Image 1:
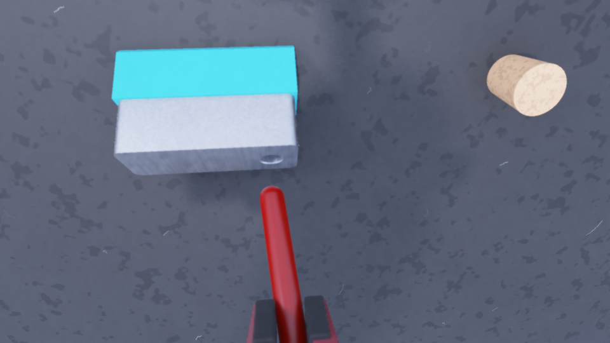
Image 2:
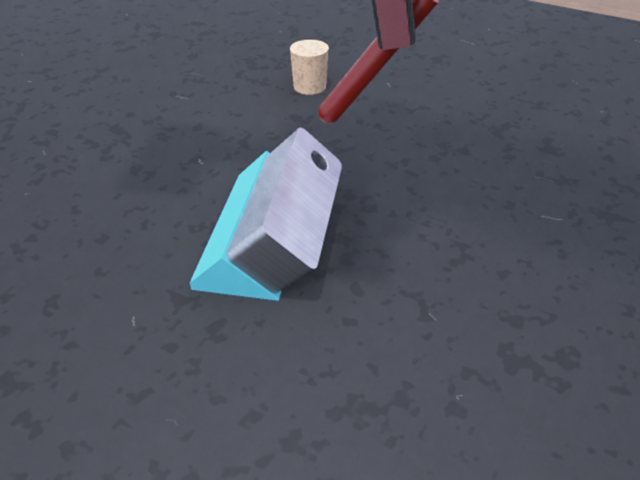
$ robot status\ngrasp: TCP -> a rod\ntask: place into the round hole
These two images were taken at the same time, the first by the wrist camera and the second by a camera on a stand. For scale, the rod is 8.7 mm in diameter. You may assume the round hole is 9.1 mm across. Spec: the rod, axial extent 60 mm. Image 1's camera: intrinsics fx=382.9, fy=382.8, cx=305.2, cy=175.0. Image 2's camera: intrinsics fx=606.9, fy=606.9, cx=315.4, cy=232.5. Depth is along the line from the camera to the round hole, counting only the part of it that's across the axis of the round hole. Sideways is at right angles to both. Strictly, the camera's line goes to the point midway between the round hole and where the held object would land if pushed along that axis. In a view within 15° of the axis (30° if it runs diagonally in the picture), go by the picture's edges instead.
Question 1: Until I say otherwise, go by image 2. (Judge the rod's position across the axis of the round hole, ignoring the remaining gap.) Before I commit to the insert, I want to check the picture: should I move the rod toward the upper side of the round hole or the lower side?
Move it toward the lower side in the picture.
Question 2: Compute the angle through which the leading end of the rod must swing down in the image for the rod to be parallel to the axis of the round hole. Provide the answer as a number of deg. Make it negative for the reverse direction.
-8
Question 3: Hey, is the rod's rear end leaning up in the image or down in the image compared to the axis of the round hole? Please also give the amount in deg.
8° up
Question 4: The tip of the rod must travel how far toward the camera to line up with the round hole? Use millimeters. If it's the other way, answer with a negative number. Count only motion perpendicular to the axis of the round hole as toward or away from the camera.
-4.3
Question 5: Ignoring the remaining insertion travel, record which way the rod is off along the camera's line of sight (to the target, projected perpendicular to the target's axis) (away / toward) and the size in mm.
Toward, 4.3 mm
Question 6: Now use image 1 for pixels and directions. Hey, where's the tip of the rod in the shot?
x=270, y=187
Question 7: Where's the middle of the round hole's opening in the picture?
x=271, y=159
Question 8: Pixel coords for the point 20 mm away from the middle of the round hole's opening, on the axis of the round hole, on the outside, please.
x=273, y=207
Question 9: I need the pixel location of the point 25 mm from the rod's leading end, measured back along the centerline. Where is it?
x=280, y=255
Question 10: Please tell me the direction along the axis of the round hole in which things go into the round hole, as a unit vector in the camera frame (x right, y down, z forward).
[-0.07, -0.95, 0.31]
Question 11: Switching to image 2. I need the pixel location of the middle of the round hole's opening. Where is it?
x=319, y=160
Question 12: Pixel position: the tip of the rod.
x=323, y=119
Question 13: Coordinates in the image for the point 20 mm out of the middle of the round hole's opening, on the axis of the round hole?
x=353, y=133
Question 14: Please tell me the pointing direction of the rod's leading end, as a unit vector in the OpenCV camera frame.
[-0.59, 0.61, 0.54]
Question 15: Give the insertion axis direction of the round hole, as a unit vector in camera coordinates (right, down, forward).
[-0.67, 0.47, 0.57]
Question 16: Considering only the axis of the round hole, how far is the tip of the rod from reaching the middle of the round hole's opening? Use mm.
15.4 mm
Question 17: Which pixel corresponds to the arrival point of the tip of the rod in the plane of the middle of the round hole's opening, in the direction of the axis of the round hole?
x=297, y=141
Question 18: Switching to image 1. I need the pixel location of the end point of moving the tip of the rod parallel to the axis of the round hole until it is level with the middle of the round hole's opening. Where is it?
x=268, y=147
